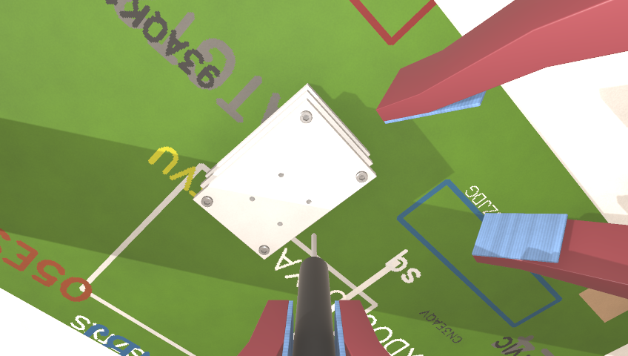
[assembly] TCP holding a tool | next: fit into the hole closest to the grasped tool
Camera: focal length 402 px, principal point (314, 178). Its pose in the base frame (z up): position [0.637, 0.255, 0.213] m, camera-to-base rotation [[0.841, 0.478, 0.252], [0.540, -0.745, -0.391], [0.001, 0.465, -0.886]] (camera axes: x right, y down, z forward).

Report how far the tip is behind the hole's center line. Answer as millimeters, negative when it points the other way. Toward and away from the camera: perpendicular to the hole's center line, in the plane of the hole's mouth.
-1.0

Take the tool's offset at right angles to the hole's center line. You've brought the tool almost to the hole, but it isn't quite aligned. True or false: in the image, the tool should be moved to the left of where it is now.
True

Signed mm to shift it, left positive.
2.6 mm

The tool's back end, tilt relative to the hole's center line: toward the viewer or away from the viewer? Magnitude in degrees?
Toward, 17°

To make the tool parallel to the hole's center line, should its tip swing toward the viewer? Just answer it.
Yes

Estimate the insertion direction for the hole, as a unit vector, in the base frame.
[0.00, 0.00, -1.00]

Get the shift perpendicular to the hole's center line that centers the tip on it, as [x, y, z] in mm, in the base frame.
[-1.6, -2.3, 0.0]

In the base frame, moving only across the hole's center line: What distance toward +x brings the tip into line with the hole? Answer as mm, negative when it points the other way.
-1.6
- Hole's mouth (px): (309, 201)
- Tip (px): (313, 233)
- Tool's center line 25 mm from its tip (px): (313, 253)
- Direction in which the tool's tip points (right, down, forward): [0.00, -0.19, 0.98]
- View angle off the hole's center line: 31°
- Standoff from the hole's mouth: 29.5 mm
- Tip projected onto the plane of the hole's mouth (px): (313, 200)
